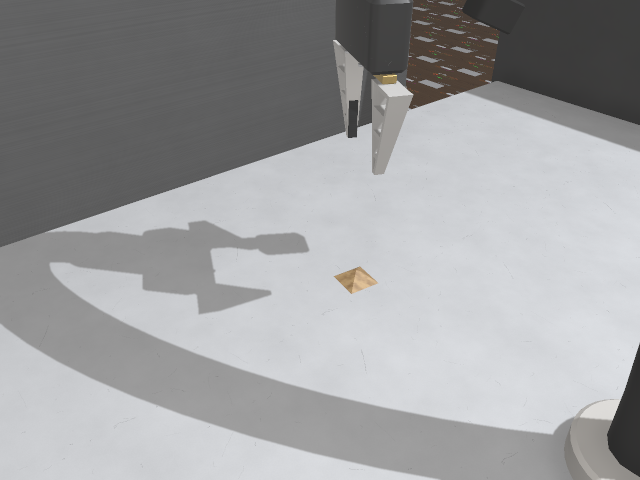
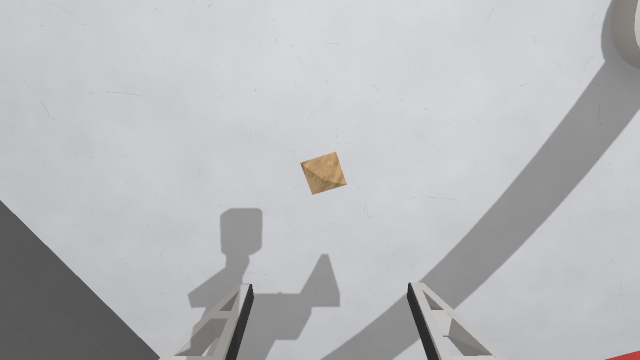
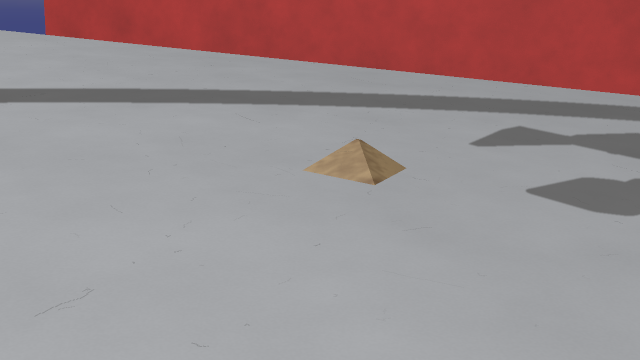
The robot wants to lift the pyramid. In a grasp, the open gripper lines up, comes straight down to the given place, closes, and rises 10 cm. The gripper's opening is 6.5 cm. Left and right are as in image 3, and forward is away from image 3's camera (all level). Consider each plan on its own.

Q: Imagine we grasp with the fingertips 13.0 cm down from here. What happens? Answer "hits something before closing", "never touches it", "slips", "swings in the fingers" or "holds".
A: slips

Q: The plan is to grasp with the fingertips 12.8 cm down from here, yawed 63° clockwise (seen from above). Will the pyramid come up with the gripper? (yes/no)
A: no

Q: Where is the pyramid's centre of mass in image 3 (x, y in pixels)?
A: [356, 161]
